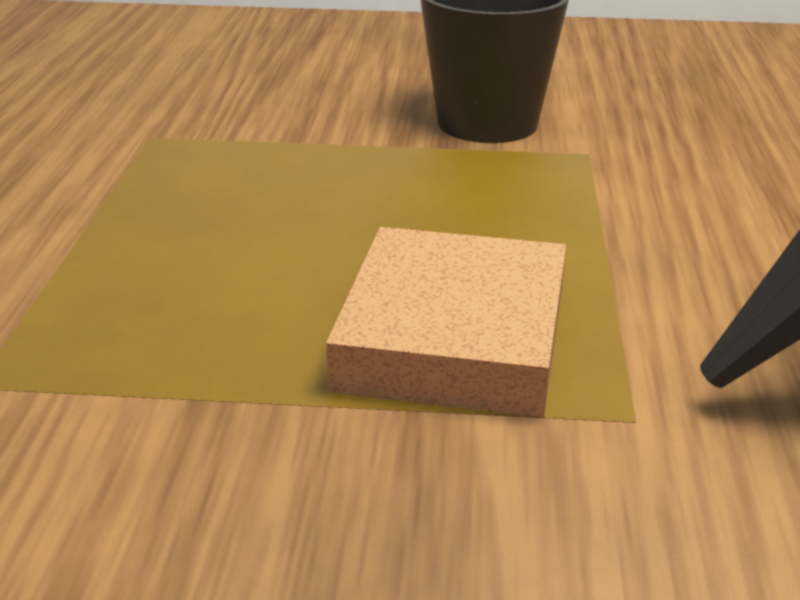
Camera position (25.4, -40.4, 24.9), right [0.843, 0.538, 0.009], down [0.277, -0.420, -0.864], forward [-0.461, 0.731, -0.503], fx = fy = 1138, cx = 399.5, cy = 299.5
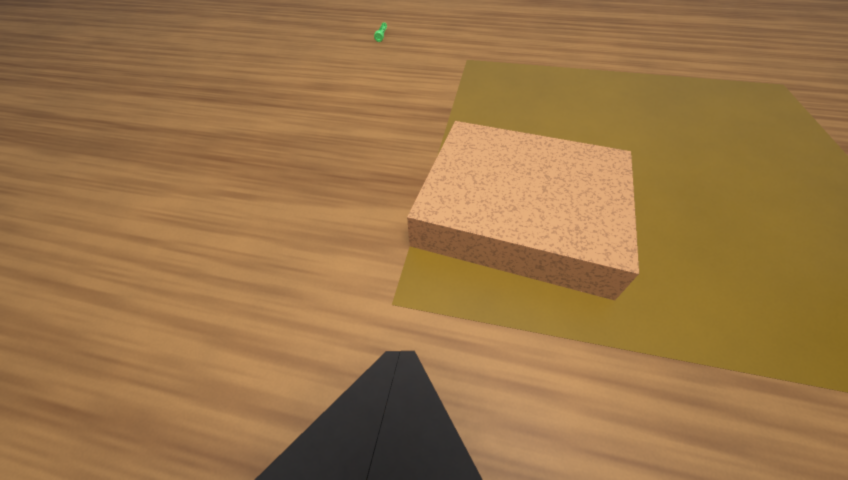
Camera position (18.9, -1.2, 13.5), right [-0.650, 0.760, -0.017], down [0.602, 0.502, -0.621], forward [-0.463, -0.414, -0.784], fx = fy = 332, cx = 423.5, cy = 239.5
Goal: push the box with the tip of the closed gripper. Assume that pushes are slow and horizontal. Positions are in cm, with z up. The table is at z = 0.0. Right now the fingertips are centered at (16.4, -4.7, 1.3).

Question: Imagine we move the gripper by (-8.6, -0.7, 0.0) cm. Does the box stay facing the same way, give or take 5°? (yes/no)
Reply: yes

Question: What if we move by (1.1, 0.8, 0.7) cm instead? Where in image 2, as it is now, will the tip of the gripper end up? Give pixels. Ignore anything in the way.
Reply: (394, 390)

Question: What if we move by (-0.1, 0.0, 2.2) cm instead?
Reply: (398, 330)

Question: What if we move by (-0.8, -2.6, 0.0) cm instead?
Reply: (368, 300)

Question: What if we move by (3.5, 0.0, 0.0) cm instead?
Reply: (326, 441)
